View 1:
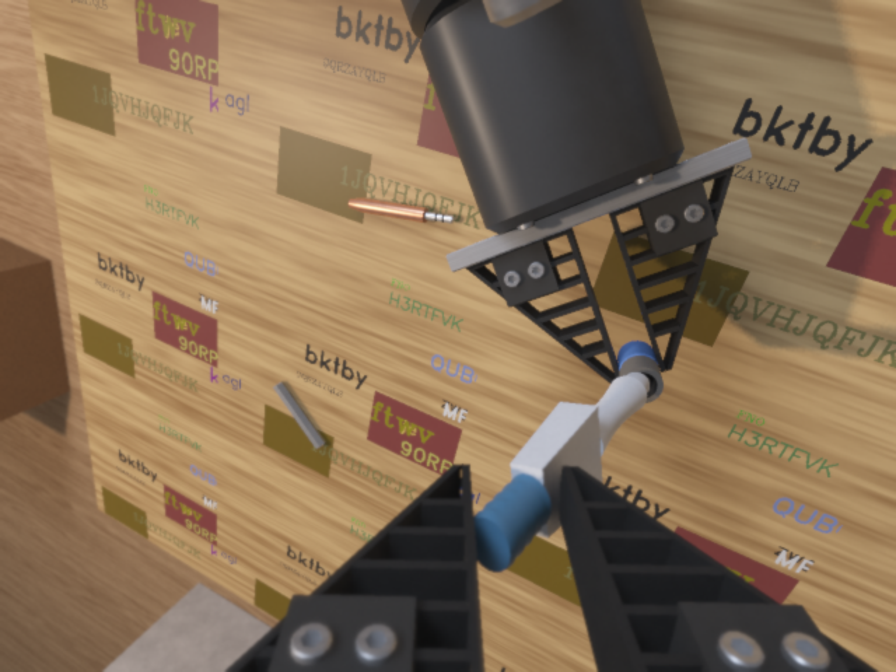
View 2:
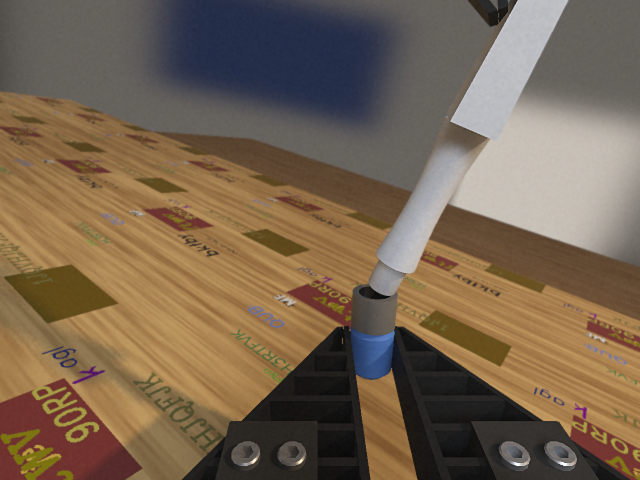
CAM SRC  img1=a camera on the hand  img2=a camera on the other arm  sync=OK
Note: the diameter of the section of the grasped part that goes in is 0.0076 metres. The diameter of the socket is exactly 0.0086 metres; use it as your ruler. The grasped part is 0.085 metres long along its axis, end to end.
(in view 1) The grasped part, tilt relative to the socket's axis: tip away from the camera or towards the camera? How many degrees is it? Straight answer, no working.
Away, 9 degrees

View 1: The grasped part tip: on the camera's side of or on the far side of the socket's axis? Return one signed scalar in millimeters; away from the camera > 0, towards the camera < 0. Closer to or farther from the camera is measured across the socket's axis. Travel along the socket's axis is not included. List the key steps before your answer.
View 1: tip at (637, 383), socket at (642, 385)
View 2: tip at (381, 286), socket at (375, 292)
Let g be the gap along the axis, d the offset away from view 1's camera, and s the offset to the right in view 1
s ≈ -1.3 mm
In view 1 it looks -0.8 mm out along the axis: 0.44 g + 0.9 d + 0.01 s = -0.8
In view 2 it looks 1.6 mm out along the axis: 0.92 g + 0.39 d - 0.02 s = 1.6
Solving: g = 2.6 mm, d = -2.2 mm
Final answer: -2.2

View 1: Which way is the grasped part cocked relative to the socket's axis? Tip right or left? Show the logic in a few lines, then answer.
Tip at (637, 383)
50 mm back along its center line: (569, 457)
If it were straight, that would be at (657, 484)
The difference has a component of 81.2 px left
At about 4.73 px/mm, that's 81.2 / 4.73 = 17.2 mm
Its back end leans asin(17.2 / 50) = 20° that way, so its tip points right
Final answer: Right

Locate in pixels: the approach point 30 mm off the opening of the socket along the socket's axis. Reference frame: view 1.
(653, 437)

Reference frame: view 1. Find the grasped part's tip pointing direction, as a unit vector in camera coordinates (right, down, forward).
[0.57, -0.29, 0.77]

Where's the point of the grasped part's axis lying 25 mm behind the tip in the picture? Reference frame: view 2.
(427, 201)

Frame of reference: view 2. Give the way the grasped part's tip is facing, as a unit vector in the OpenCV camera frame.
[-0.35, 0.82, 0.45]

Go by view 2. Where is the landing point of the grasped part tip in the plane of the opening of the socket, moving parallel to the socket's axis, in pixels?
(380, 296)

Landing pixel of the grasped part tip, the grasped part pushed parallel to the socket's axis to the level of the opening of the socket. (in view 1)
(636, 380)

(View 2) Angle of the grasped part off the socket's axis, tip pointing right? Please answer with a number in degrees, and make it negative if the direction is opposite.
-21
